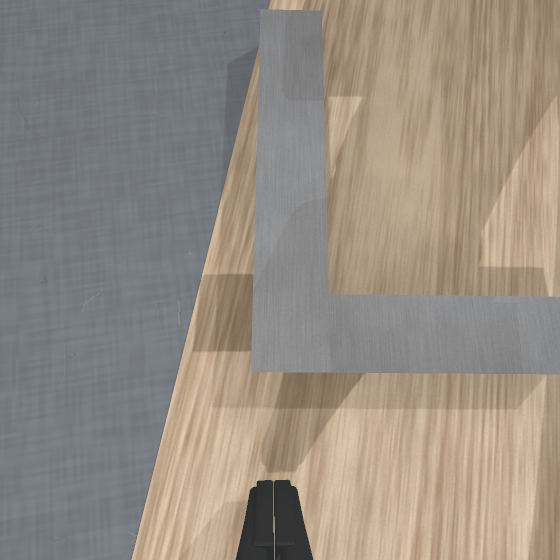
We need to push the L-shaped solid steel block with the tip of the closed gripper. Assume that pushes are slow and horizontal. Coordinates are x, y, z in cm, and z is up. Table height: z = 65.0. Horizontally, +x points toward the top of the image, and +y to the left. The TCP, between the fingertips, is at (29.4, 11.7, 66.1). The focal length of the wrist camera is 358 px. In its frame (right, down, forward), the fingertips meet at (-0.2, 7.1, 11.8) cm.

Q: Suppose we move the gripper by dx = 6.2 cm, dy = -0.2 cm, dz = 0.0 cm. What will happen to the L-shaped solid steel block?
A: It slides, and turns clockwise by about 10° (seen from above).
